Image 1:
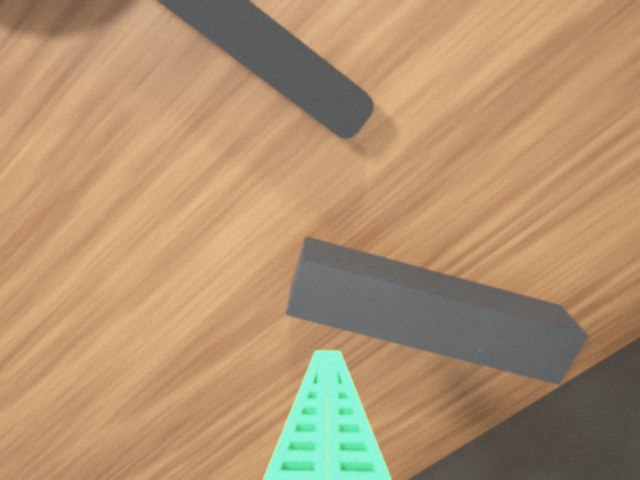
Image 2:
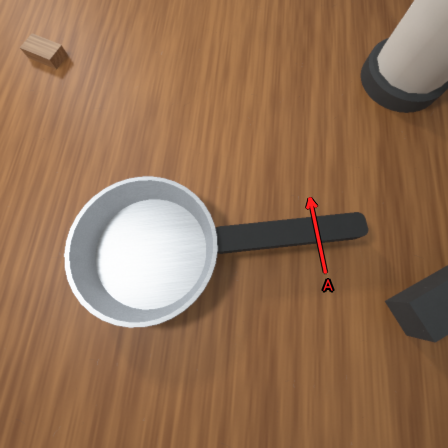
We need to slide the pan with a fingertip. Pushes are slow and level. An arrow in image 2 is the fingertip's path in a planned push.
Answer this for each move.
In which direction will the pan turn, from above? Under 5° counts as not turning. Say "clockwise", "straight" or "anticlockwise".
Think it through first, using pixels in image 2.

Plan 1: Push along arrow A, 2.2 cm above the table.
Center of mass: (163, 248)
Path: (325, 272) to (310, 199)
Looking along the push, its line passes 13.8 cm right of the center of mass.
Pushing on the right turns it counterclockwise.
Answer: anticlockwise
